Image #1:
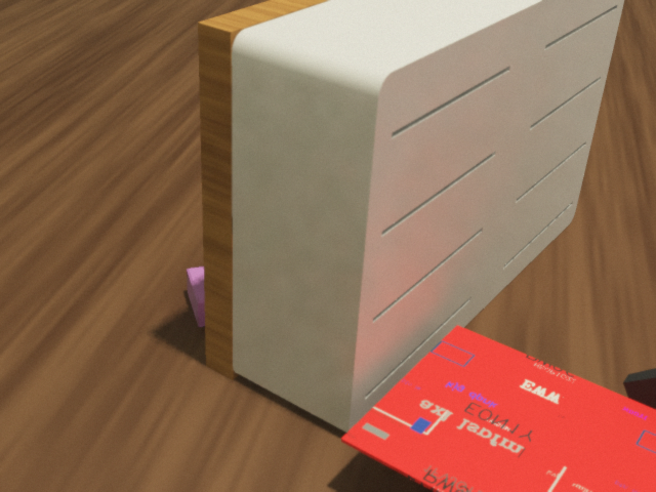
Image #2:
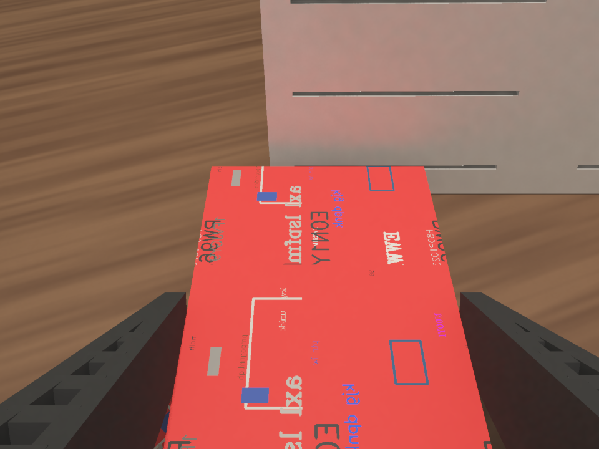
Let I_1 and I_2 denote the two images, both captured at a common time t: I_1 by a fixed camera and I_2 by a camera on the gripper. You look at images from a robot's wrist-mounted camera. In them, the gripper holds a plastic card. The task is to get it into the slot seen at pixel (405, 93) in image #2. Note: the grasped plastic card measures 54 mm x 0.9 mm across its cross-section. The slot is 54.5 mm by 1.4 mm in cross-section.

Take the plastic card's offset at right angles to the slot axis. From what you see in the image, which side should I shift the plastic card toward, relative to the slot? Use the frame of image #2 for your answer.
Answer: The right
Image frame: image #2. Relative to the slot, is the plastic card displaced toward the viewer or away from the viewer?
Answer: Away from the viewer
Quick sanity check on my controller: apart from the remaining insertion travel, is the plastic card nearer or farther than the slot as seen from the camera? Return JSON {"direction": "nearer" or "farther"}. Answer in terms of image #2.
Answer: {"direction": "farther"}
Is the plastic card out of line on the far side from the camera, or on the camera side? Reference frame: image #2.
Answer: On the far side from the camera, 14.1 mm.
